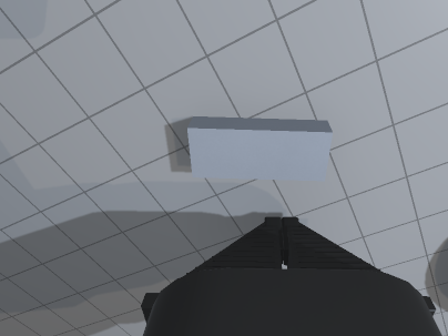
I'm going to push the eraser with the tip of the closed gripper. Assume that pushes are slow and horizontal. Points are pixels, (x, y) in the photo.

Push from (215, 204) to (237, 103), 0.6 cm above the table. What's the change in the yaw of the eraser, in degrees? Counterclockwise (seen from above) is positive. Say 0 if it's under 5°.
-56
